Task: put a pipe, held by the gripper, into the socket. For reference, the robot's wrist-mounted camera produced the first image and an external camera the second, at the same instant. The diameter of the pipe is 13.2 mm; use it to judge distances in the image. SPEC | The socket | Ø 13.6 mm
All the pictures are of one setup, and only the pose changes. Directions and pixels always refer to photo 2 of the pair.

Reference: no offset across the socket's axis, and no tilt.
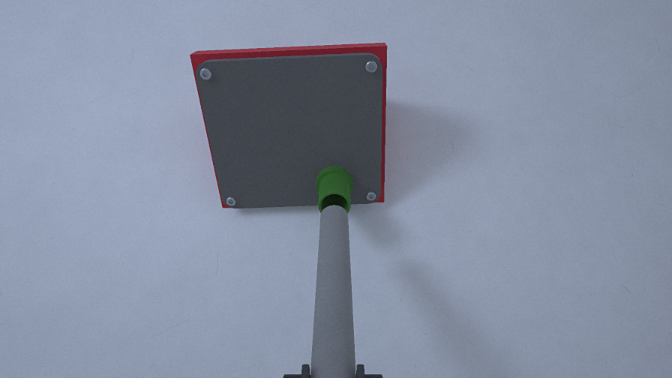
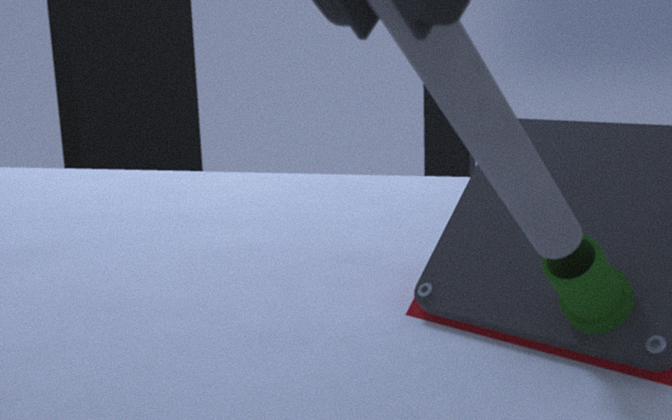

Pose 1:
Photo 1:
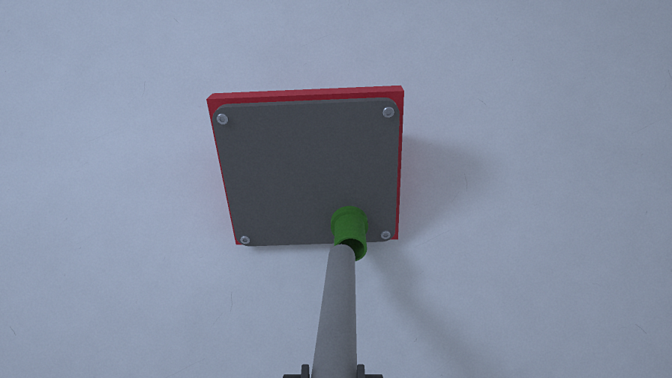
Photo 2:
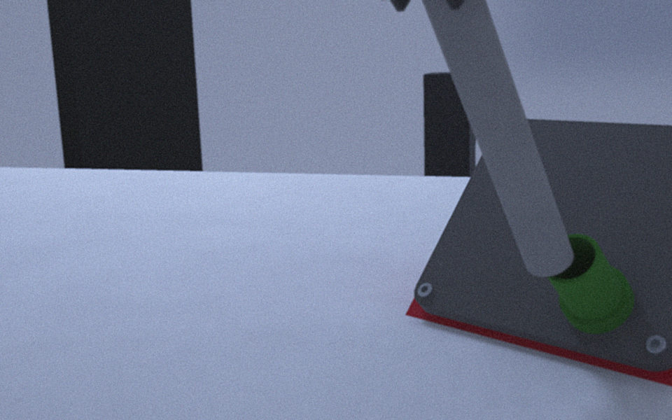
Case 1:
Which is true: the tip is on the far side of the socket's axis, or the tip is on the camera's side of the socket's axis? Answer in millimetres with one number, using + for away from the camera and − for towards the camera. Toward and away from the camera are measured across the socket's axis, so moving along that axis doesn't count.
1.6

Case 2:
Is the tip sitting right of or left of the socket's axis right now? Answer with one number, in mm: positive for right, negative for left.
-5.1
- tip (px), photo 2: (549, 260)

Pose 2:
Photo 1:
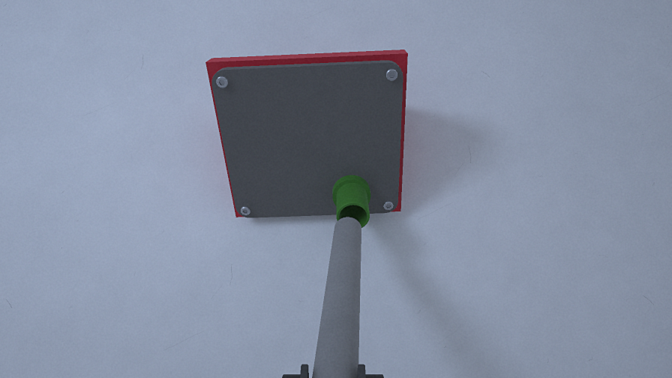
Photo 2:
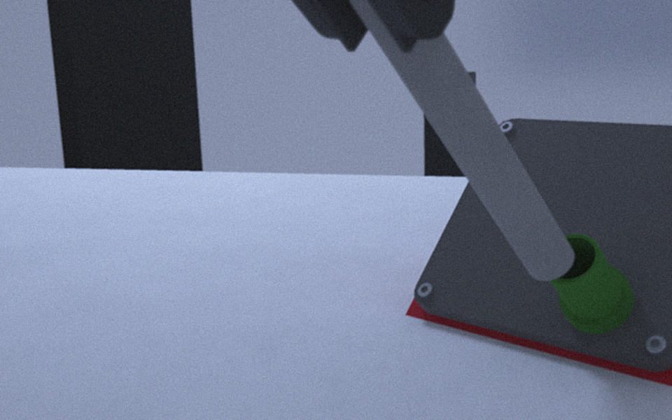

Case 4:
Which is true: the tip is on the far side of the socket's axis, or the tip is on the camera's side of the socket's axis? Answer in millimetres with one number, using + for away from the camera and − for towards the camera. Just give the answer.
-0.8

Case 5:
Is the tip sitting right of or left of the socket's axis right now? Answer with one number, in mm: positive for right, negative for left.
-5.0
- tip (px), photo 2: (550, 261)

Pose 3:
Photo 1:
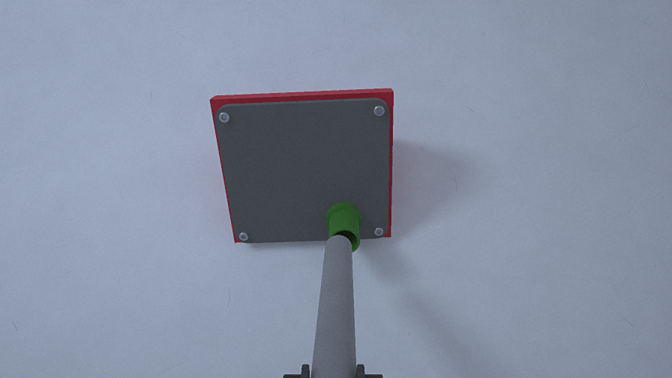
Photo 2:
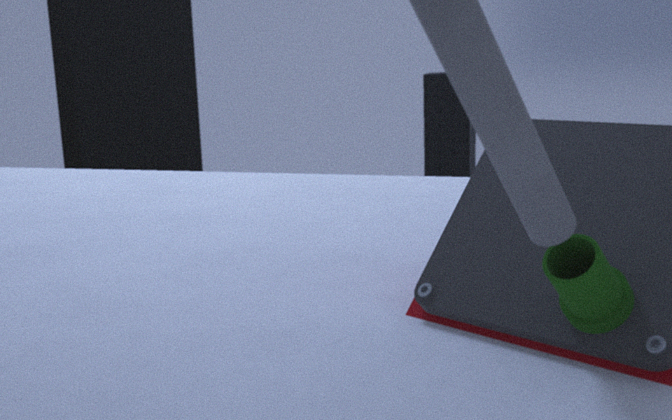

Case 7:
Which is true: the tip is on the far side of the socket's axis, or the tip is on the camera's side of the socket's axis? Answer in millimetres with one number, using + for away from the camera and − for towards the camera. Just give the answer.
4.3
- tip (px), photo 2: (552, 227)

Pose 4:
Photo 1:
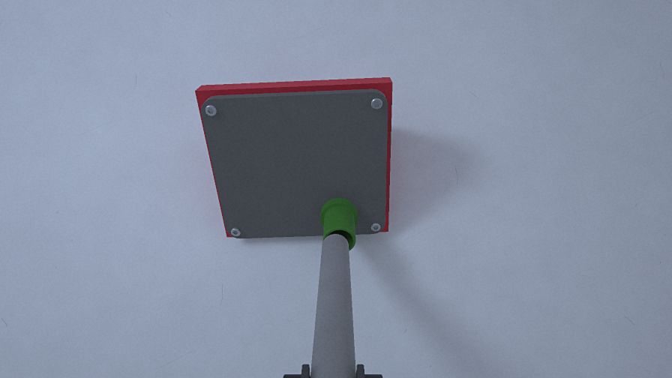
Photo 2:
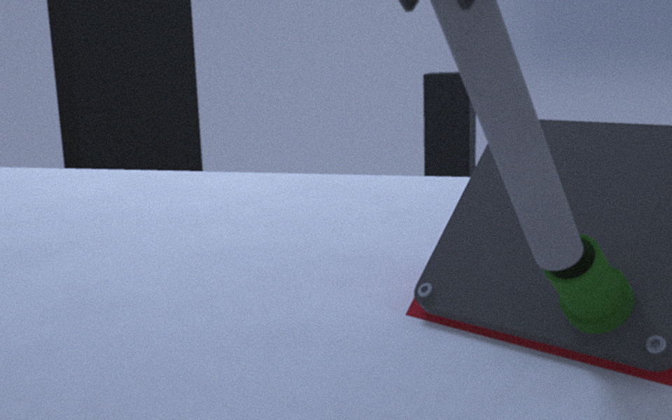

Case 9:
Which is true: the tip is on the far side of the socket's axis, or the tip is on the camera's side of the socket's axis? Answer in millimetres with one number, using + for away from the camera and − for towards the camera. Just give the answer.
1.1

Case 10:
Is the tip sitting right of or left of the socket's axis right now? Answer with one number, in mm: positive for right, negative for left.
-1.9
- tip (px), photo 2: (558, 252)
